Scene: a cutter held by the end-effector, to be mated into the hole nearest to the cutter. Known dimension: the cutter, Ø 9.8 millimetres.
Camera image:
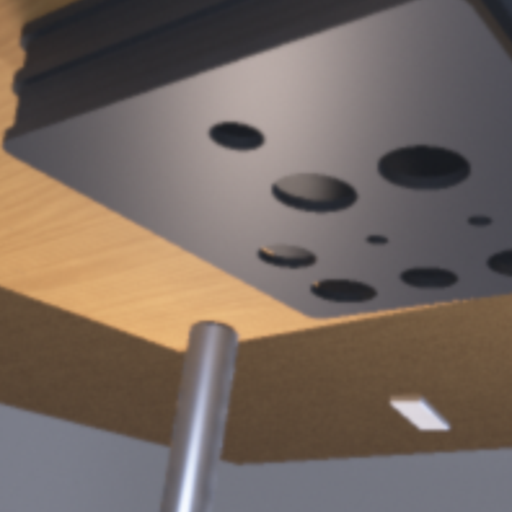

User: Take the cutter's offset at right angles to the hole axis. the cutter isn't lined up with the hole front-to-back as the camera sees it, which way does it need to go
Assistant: forward, toward the camera
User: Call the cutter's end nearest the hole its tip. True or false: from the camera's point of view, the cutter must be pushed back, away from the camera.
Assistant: False
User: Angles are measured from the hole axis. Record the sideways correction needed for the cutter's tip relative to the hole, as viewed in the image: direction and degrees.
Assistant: Left, 3°
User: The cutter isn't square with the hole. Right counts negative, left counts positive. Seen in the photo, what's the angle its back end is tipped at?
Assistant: 3°
